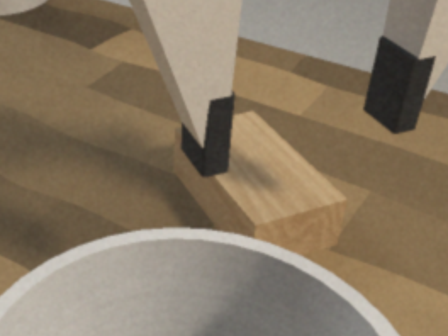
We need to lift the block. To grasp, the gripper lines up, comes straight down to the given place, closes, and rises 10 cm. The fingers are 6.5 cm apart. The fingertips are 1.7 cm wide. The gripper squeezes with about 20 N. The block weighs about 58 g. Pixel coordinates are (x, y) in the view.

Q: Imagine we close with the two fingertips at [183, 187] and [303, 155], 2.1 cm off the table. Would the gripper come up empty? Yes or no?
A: No
